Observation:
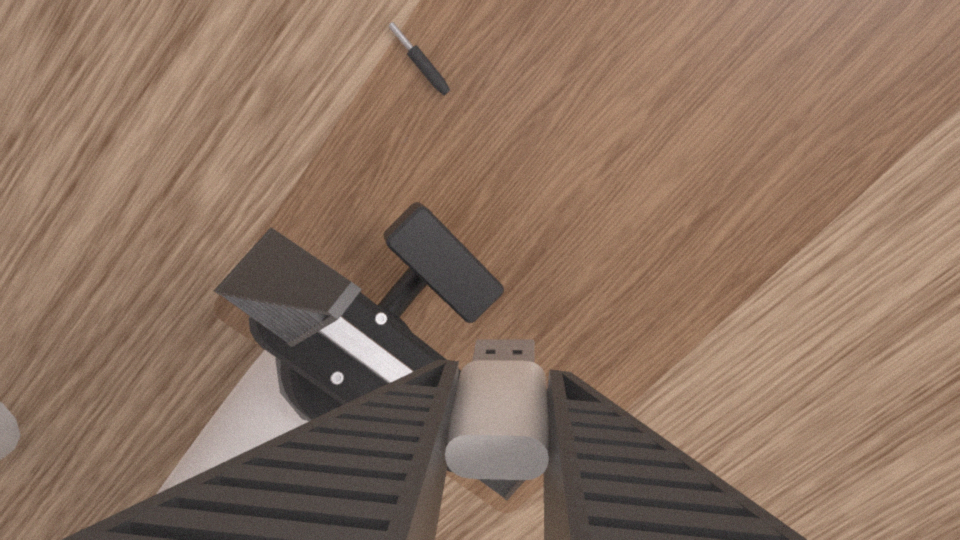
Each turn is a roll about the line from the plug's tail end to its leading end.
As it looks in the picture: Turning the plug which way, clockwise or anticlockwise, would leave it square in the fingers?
clockwise

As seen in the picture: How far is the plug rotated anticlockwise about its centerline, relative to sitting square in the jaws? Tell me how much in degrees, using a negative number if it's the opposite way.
5

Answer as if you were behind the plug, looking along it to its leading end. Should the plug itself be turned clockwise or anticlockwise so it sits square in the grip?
clockwise
